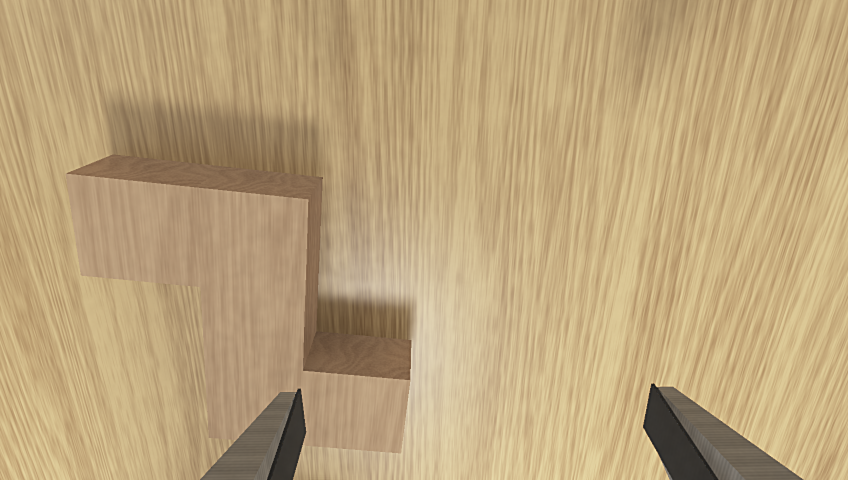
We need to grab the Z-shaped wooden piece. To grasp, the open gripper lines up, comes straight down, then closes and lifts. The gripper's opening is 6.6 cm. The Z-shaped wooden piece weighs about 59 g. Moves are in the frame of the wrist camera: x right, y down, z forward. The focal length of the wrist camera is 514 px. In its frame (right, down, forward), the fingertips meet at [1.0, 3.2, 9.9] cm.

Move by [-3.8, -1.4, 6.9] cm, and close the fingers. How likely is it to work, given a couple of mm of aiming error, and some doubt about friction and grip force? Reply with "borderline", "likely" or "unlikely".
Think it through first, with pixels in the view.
Open fingertips: [237, 297] and [440, 294]
Their height above the table: 0.4 cm
Way in: a finger hits the Z-shaped wooden piece at [212, 312].
Answer: unlikely

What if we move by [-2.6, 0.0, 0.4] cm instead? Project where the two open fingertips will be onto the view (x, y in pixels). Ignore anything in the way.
[179, 403] and [508, 398]

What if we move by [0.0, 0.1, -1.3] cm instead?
[286, 441] and [679, 435]

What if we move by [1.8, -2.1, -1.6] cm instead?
[393, 313] and [802, 307]

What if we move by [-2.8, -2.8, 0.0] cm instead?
[159, 265] and [502, 260]

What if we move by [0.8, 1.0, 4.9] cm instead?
[370, 387] and [599, 384]

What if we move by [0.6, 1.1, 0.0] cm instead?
[335, 469] and [677, 464]

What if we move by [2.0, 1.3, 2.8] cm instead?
[413, 424] and [680, 420]
